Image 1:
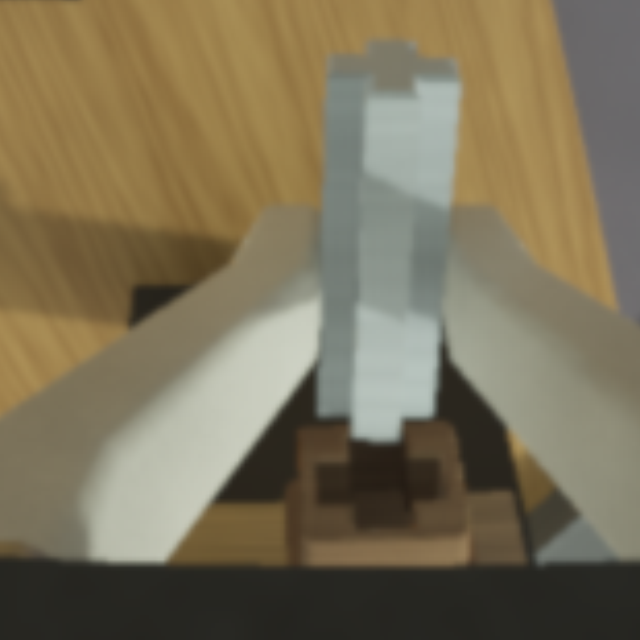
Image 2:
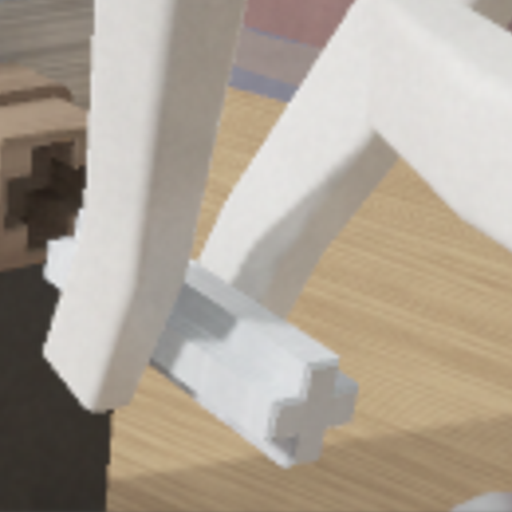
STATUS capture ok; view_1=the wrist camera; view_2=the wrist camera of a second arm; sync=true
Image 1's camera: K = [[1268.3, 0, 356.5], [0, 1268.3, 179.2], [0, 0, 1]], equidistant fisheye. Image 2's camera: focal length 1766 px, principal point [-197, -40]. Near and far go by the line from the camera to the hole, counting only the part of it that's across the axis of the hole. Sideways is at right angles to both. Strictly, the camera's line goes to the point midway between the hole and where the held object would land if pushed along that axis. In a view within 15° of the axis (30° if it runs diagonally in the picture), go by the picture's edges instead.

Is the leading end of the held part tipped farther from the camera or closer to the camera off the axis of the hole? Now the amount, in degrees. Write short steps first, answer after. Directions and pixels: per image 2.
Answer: If it were straight, the held part would be seen about 45° from end-on
It's seen about 45° from end-on
Its back end leans 45 - 45 = 0°
Answer: 0 deg
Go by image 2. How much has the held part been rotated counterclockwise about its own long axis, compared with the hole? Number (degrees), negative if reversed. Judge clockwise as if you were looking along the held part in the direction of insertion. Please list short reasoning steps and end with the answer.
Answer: Across its leading end, its midline runs from [78, 292] to [91, 210]
Matched to the hole, that would run from [80, 291] to [89, 210]
So it's rolled about 3° clockwise
Answer: -3
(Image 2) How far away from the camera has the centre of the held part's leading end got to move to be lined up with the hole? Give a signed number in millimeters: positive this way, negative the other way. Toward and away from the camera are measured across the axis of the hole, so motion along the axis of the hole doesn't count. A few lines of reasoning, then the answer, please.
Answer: Image 2: leading end at [85, 251], hole at [52, 197]
Image 1: leading end at [374, 404], hole at [380, 478]
Let g be the gap along the axis, d the offset away from image 2's camera, and s the offset downward in image 2
s ≈ 4.2 mm
In image 2 it looks 7.4 mm out along the axis: 0.69 g + 0.72 d - 0.01 s = 7.4
In image 1 it looks -0.9 mm across the axis (right is positive): -0.88 d + 0.47 s = -0.9
Solving: g = 7.4 mm, d = 3.3 mm
Answer: -3.3
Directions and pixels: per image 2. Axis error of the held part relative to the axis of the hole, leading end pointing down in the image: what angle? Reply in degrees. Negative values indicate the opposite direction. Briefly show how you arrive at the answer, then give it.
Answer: Leading end at [85, 251]
30 mm back along its center line: [230, 355]
If it were straight, that would be at [239, 341]
The difference has a component of 15.8 px down in the image
At about 8.19 px/mm, that's 15.8 / 8.19 = 1.9 mm
Its back end leans asin(1.9 / 30) = 4° that way, so its leading end points up in the image
Answer: -4
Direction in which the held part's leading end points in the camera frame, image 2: [-0.46, -0.28, 0.84]
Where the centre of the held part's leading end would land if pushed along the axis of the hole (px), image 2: [52, 232]
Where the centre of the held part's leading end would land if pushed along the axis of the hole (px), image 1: [374, 447]
